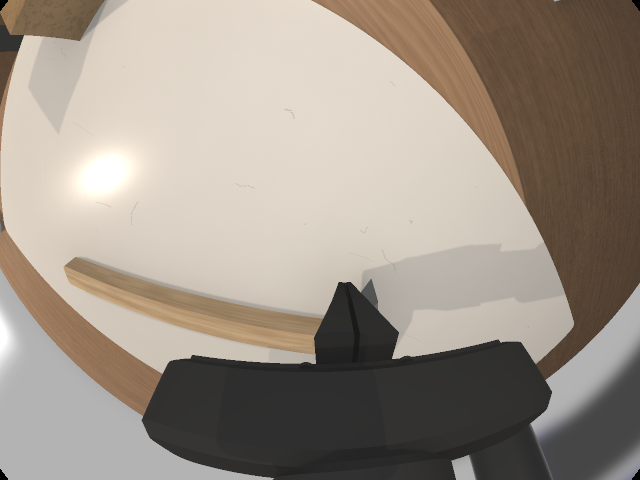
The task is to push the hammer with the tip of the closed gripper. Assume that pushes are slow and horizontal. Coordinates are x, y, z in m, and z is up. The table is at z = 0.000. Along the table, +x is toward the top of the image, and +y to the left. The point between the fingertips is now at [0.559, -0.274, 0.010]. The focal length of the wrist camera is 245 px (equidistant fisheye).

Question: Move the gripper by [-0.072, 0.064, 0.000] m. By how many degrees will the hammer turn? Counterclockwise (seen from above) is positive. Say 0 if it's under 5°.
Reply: 46

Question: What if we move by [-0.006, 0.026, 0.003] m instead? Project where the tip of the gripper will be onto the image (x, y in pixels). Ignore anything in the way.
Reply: [295, 306]

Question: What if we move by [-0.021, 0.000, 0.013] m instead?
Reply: [343, 339]

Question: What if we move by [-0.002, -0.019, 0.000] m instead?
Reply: [377, 297]

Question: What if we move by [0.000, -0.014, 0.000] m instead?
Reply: [368, 294]

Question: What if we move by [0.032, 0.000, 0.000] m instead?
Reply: [347, 242]
